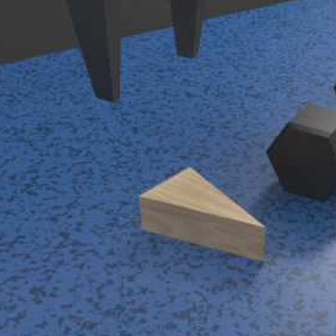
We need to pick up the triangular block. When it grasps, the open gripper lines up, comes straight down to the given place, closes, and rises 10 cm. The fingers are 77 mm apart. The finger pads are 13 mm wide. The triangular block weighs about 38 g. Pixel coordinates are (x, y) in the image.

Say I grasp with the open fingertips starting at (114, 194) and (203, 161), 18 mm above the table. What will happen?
The fingers miss it, and close on air.
